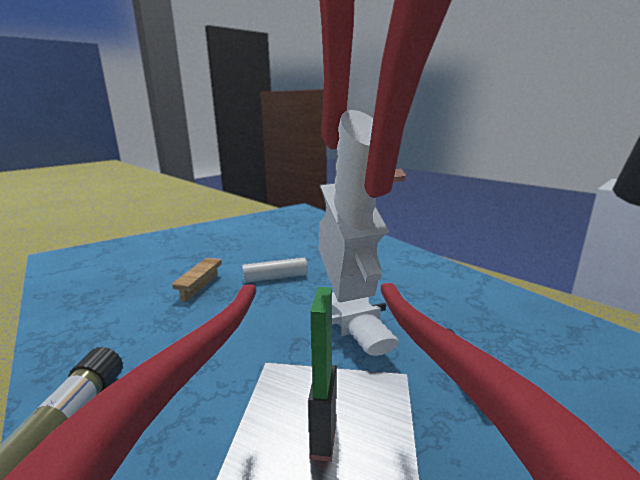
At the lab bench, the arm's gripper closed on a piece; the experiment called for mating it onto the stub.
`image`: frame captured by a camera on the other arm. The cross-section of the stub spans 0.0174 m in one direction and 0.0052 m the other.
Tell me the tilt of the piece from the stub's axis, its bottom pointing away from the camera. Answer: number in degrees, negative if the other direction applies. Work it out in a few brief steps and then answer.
If it were straight, the piece would be seen about 65° from end-on
It's seen about 42° from end-on
Its upper end leans 65 - 42 = 23° towards the camera, so its bottom points away from the camera
Answer: +23
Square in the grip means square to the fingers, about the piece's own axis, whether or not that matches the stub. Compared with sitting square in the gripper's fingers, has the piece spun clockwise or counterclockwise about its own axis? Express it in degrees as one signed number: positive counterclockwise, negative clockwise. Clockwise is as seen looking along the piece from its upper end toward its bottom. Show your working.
Across its bottom, its midline runs from (327, 273) to (363, 267)
Square in the fingers, that would run from (328, 276) to (362, 265)
So it's rolled about 9° clockwise
Answer: -9
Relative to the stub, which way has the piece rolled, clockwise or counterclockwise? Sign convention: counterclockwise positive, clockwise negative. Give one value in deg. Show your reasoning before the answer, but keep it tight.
Across its bottom, its midline runs from (327, 273) to (363, 267)
Matched to the stub, that would run from (326, 268) to (364, 273)
So it's rolled about 23° counterclockwise
Answer: +23
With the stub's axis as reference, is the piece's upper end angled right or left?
Right
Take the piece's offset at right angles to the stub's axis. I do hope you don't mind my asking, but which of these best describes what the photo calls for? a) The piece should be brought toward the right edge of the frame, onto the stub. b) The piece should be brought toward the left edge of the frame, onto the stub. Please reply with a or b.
b
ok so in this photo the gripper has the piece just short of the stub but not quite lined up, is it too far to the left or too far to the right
too far to the right
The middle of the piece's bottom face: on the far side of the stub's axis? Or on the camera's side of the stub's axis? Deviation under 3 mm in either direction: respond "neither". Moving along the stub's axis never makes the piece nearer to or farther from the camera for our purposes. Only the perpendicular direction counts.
neither
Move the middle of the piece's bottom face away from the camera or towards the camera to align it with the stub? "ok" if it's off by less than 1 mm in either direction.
Towards
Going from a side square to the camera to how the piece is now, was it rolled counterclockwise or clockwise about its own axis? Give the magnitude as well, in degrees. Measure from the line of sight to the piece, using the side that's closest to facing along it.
Counterclockwise, 22 deg
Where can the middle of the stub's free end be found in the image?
(321, 298)
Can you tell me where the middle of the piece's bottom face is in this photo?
(345, 270)
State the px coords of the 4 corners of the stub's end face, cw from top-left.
(317, 286), (331, 287), (326, 312), (310, 311)
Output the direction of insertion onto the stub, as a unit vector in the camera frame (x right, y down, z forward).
[0.01, 0.94, 0.35]
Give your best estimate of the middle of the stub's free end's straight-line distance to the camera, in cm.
13.0 cm
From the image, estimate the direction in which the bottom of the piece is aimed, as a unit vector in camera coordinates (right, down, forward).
[-0.03, 0.72, 0.69]
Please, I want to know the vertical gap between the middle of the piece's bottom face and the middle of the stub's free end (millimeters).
9.9 mm
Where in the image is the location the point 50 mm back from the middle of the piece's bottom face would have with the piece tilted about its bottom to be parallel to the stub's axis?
(347, 114)
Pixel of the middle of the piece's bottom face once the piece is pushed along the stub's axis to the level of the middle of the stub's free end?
(345, 296)
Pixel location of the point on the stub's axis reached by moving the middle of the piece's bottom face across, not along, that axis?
(321, 272)
